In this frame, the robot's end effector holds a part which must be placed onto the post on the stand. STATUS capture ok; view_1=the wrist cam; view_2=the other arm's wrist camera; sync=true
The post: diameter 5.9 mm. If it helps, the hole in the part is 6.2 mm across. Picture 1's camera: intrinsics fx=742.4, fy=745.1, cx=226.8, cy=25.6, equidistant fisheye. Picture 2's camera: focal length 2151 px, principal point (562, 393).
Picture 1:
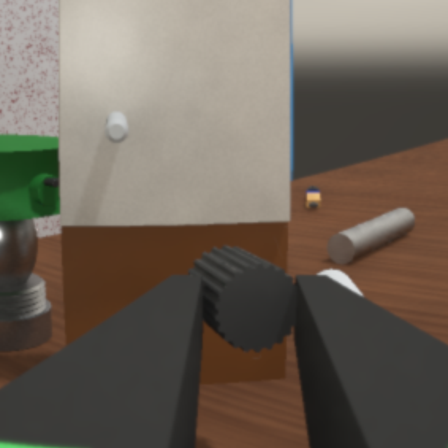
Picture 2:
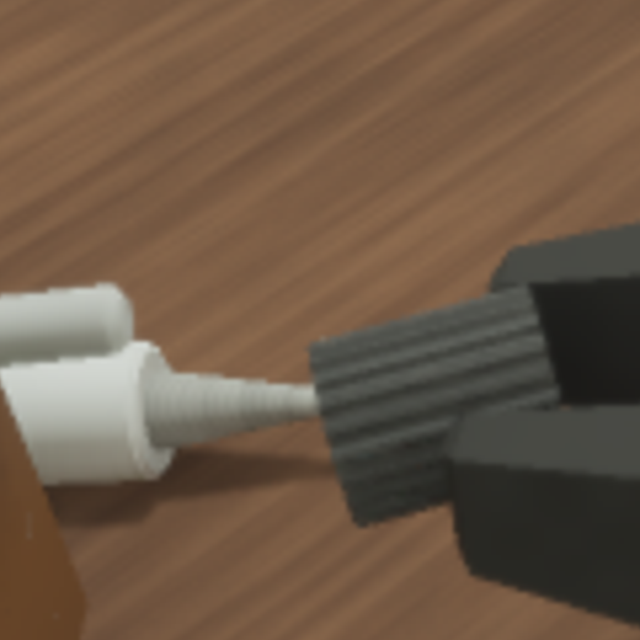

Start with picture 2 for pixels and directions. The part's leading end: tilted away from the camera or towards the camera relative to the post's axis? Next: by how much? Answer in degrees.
towards, 6 deg
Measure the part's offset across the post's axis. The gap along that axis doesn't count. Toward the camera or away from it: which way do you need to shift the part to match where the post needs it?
Toward
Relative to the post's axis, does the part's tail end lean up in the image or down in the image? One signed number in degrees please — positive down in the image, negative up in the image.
-9
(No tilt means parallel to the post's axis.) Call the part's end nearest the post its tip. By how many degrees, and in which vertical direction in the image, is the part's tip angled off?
9° down
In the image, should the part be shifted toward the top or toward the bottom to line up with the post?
Toward the top
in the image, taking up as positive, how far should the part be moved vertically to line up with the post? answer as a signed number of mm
+12.9 mm
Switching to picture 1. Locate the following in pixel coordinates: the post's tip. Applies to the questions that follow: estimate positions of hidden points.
(116, 131)
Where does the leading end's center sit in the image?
(224, 285)
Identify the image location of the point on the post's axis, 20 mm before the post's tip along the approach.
(117, 139)
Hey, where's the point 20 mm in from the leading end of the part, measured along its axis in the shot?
(253, 305)
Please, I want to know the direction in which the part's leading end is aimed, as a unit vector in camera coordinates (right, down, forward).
[-0.32, 0.11, 0.94]
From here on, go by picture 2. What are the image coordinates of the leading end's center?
(334, 436)
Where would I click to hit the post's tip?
(126, 318)
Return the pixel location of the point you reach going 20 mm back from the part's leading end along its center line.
(520, 385)
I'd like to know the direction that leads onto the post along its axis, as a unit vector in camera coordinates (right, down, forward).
[-0.99, 0.10, 0.08]
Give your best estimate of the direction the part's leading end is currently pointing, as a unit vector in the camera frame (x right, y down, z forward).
[-0.97, 0.26, -0.02]
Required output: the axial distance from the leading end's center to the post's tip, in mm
8.5 mm
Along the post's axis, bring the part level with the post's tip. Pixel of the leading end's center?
(254, 444)
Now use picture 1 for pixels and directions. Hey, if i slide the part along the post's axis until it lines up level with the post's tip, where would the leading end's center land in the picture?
(219, 275)
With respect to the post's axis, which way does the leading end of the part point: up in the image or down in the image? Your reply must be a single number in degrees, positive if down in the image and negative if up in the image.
+3
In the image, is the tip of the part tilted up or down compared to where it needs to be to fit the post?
down
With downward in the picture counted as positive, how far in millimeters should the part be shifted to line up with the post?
-37.1 mm
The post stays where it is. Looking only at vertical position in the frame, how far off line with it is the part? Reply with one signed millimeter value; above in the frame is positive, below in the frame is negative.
-37.1 mm
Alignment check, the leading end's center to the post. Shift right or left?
left
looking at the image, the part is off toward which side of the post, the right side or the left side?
the right side
